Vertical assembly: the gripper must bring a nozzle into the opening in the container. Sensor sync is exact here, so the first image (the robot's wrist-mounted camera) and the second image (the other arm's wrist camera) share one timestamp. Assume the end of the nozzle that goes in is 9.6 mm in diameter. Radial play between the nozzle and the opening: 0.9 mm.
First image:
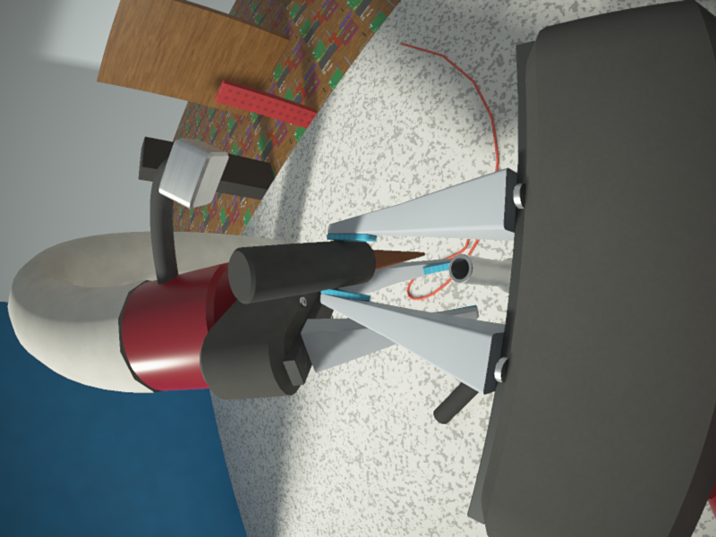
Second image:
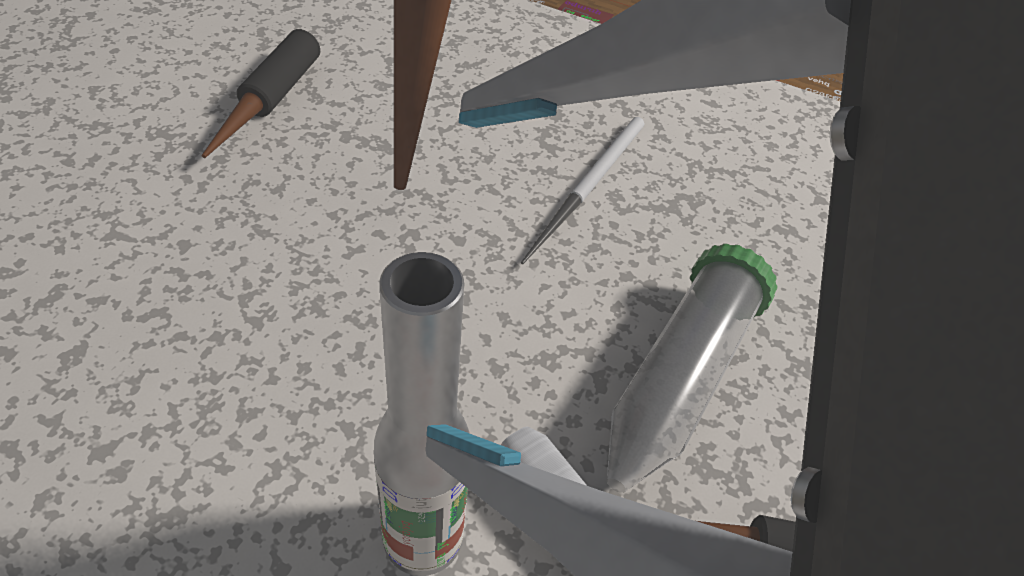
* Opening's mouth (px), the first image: [459, 268]
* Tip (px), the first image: [423, 254]
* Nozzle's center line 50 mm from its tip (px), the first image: [344, 263]
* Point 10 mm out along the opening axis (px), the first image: [448, 267]
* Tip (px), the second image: [399, 186]
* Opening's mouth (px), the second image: [422, 281]
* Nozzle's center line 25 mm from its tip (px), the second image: [419, 21]
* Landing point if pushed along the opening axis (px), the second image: [403, 299]
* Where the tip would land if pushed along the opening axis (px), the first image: [456, 259]
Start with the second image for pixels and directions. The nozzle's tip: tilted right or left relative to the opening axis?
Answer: Left
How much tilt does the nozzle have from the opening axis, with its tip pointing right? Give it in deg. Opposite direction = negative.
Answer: -7
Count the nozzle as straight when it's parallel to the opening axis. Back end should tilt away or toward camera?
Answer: toward
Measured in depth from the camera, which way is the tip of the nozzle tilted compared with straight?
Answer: Toward the camera
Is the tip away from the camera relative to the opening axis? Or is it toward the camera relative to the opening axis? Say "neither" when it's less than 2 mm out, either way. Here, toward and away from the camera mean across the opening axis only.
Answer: Toward
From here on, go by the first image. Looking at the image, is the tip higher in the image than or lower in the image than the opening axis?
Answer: Higher
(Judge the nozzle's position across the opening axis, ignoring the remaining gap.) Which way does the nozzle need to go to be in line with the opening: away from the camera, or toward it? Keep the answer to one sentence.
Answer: It needs to go toward the camera.
